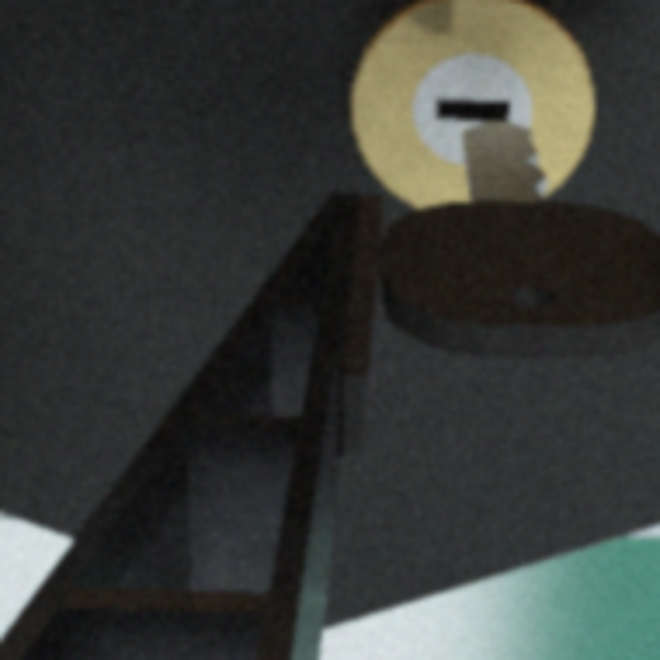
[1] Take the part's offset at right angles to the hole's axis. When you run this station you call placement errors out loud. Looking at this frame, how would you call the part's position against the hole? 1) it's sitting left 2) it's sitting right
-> 2

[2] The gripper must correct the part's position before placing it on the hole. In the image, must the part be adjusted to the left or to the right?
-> To the left

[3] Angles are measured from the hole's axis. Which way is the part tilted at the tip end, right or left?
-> Left

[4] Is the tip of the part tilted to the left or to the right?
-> The tip is tilted to the left.
